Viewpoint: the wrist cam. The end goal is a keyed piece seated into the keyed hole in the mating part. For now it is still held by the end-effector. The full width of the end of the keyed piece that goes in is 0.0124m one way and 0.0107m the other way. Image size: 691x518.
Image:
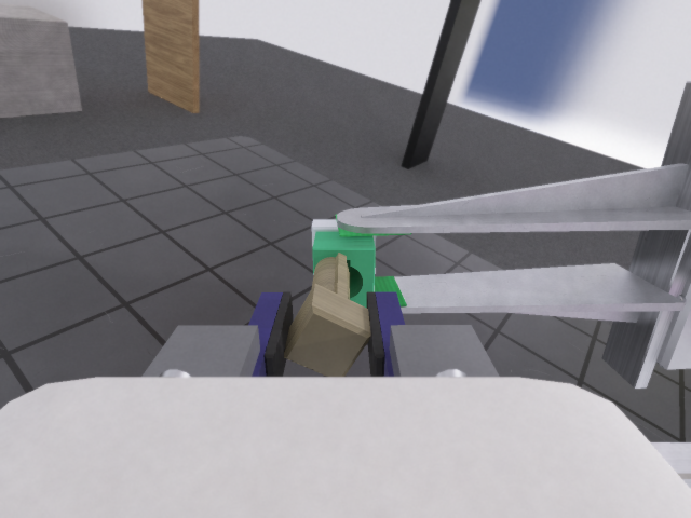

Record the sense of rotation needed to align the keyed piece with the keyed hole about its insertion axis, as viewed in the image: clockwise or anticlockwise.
anticlockwise
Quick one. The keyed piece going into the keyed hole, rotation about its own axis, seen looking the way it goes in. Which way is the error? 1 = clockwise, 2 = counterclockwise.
1
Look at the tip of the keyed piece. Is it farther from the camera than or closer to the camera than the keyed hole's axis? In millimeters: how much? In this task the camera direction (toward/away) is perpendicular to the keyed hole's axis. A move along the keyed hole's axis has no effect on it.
Closer, 3.3 mm
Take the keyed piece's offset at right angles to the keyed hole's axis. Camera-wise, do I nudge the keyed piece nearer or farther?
farther
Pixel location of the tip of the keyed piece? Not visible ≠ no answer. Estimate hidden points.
(331, 272)
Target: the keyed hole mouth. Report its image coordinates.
(344, 282)
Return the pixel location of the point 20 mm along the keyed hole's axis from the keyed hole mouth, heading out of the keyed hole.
(344, 316)
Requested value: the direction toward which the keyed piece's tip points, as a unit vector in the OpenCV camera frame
[0.01, -0.38, 0.92]
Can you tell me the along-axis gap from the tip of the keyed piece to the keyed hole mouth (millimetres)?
0.1 mm
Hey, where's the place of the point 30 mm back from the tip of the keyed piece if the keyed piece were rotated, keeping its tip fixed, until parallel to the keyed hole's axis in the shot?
(328, 326)
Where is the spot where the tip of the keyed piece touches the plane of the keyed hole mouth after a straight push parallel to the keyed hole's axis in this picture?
(331, 272)
